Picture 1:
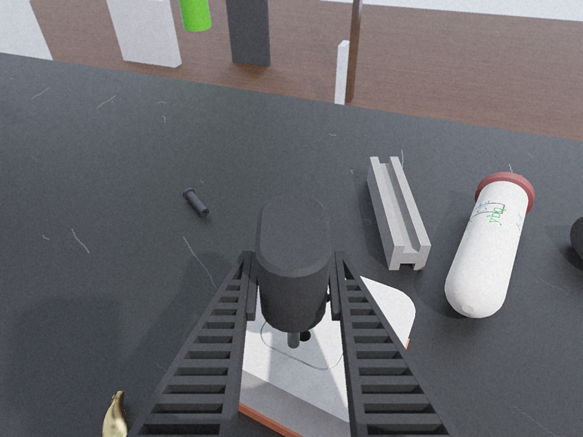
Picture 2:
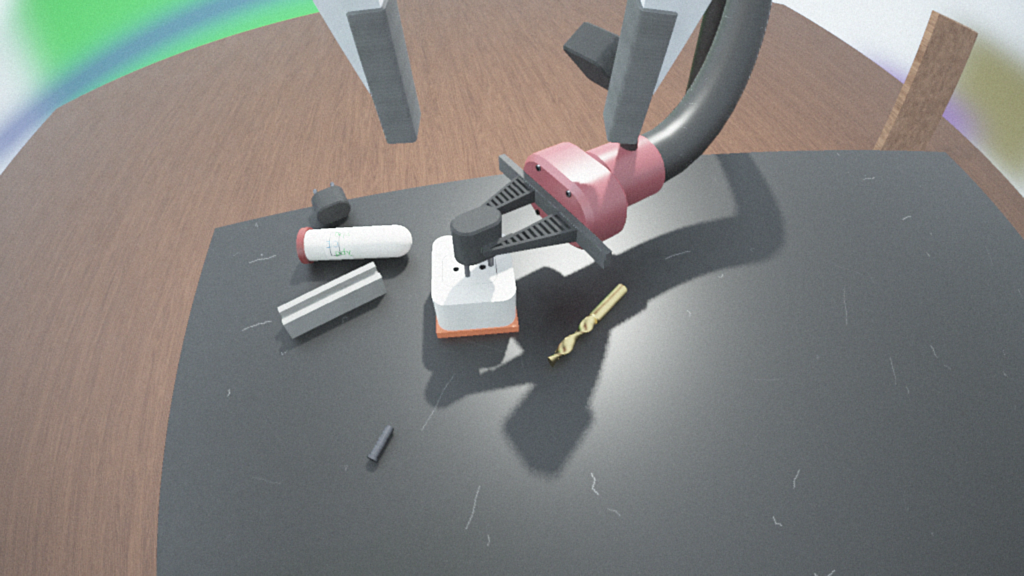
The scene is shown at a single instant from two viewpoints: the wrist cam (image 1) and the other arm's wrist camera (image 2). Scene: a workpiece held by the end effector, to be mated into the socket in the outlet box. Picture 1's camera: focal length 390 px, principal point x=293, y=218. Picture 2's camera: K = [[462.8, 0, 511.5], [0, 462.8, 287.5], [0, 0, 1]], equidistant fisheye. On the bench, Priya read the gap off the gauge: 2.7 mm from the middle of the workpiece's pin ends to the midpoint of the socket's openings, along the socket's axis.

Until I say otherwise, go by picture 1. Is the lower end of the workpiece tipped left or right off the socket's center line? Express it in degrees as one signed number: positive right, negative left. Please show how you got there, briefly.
Lower end at x=293, y=320
30 mm back along its center line: x=293, y=268
If it were straight, that would be at x=292, y=266
The difference has a component of 0.7 px right
At about 3.11 px/mm, that's 0.7 / 3.11 = 0.2 mm
Its rear end leans asin(0.2 / 30) = 0° that way
Answer: 0
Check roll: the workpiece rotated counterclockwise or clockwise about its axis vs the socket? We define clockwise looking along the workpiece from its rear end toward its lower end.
Counterclockwise
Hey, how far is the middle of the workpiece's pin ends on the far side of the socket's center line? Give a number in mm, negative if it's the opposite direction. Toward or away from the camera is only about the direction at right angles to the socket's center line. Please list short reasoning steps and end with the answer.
Picture 1: lower end at x=293, y=320, socket at x=314, y=315
Picture 2: lower end at x=479, y=270, socket at x=469, y=268
Let g be the gap along the axis, d the offset away from picture 1's camera, and s the offset to the right in picture 1
s ≈ -7.9 mm
In picture 1 it looks -2.2 mm out along the axis: 0.57 g + 0.82 d + 0.04 s = -2.2
In picture 2 it looks -2.4 mm out along the axis: 0.67 g - 0.28 d + 0.69 s = -2.4
Solving: g = 2.8 mm, d = -4.2 mm
Answer: -4.2
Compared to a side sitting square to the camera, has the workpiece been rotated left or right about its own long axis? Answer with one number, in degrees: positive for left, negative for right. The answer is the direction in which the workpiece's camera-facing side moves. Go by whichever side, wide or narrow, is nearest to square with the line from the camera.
0
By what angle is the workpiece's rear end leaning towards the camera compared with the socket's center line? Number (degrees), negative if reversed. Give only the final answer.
1
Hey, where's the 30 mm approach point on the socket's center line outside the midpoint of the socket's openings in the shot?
x=316, y=263
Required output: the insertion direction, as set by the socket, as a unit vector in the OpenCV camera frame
[0.01, 0.75, 0.66]
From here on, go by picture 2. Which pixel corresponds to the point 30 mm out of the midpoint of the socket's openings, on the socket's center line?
x=465, y=238
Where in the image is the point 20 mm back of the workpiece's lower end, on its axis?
x=478, y=250
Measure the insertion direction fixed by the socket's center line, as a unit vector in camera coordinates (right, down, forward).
[0.01, 0.63, 0.78]
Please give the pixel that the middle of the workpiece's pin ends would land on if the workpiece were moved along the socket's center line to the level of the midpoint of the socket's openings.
x=479, y=272
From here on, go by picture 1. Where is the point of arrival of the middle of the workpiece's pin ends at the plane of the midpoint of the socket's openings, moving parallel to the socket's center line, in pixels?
x=293, y=324
